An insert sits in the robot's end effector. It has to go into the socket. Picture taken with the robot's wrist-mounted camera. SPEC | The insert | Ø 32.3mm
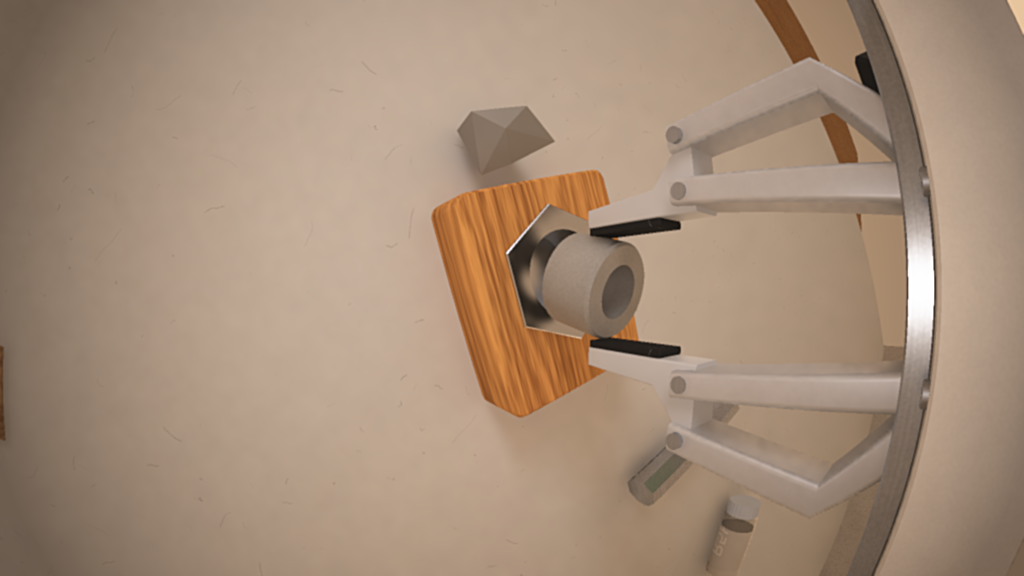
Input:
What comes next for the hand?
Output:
Tilt the insert's back end 15° up in the image and 10° closer to the camera, pivoting on its leading end. Shift the insert 2.2 mm up in the image and 3.9 mm farther from the camera. Then guide it straight in.

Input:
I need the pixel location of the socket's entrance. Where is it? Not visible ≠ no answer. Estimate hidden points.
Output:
(566,272)

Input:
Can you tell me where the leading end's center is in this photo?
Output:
(575,278)

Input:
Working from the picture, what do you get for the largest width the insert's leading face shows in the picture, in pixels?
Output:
92 px

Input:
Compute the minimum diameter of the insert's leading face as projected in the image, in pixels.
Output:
57 px

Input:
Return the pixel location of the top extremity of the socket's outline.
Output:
(564,229)

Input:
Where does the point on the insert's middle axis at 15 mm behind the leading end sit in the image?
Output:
(609,289)

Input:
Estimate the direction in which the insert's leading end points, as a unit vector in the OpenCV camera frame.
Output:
[-0.64, -0.25, 0.73]

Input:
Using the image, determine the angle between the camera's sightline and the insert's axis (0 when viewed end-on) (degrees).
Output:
52°

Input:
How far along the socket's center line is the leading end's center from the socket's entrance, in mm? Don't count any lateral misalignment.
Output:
9.8 mm

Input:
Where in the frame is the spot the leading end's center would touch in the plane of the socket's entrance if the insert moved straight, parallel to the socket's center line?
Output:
(558,278)

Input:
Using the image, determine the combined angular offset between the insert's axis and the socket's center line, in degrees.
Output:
18°
